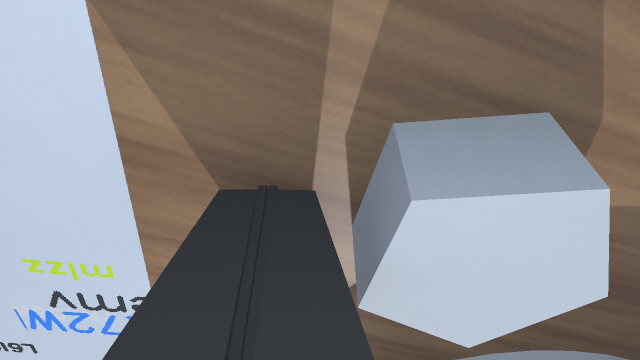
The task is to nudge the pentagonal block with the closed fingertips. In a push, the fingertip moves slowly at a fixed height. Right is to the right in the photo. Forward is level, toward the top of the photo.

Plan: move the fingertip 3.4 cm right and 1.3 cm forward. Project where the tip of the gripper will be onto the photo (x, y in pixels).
(452, 159)

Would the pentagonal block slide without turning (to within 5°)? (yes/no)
no

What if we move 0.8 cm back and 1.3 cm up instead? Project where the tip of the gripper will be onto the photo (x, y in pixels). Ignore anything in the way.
(266, 287)

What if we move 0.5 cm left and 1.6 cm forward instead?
(236, 145)

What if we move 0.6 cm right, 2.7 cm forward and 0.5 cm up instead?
(293, 108)
